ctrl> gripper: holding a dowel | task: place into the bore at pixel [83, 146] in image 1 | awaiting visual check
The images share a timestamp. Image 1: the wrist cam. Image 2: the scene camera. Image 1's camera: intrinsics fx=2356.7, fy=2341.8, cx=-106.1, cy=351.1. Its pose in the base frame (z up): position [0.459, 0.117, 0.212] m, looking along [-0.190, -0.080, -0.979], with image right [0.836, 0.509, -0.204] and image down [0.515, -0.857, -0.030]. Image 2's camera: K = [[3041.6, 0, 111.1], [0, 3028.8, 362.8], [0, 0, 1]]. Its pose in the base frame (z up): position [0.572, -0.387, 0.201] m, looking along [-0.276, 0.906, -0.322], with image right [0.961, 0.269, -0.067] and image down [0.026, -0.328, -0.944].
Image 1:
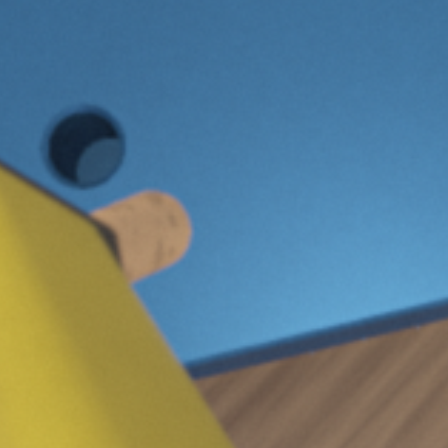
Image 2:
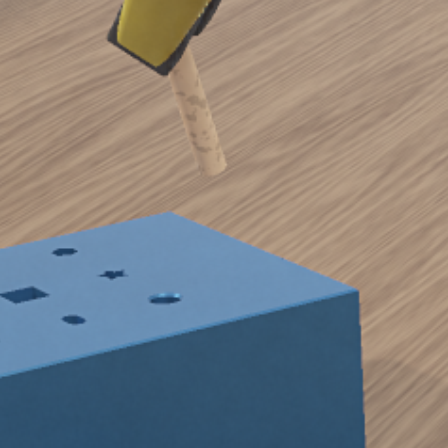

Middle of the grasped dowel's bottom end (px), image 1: x=153, y=229
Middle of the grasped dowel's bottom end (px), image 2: x=212, y=167
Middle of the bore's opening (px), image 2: x=165, y=298
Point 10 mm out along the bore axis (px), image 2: x=161, y=246
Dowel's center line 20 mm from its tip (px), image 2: x=183, y=75
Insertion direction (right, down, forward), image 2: [0.07, 0.94, 0.32]
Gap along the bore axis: 25.9 mm
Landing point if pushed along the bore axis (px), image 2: x=220, y=305
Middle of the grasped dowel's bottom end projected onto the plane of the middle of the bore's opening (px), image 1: x=186, y=256
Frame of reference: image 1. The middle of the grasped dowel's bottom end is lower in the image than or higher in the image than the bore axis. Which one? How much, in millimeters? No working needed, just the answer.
Lower, 8.7 mm
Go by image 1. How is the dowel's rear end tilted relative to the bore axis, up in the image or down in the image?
Down
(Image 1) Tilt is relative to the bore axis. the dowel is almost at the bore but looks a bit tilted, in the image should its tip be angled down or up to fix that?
its tip should be angled down.
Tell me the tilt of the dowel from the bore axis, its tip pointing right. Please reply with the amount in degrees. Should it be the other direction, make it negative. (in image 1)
17
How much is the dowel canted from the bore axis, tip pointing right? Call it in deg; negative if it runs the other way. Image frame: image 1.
17
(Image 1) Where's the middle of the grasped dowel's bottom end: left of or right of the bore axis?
Right
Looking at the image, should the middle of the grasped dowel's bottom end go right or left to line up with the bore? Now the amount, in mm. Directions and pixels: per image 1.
Left, 7.9 mm
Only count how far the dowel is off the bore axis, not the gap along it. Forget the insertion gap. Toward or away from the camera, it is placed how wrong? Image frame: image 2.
Too much toward the camera
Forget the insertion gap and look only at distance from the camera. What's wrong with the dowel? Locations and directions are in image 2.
Too close to the camera.
